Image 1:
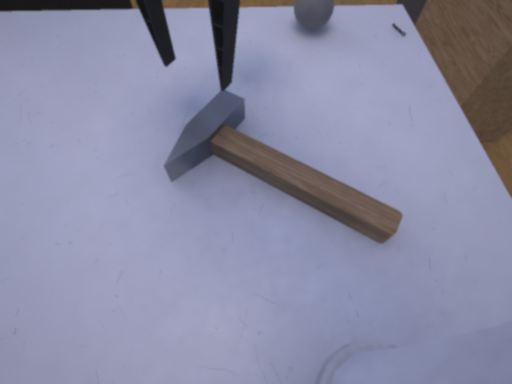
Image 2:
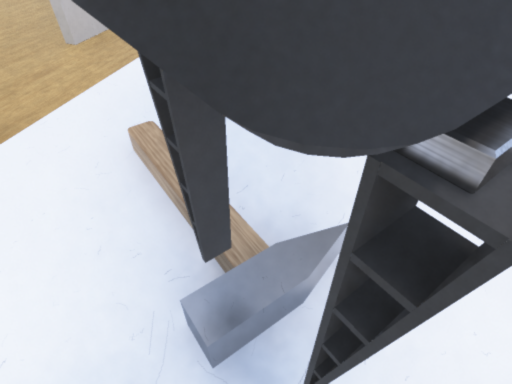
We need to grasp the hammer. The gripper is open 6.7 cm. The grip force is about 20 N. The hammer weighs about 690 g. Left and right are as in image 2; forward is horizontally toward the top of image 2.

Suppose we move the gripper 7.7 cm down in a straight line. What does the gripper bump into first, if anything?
The hammer
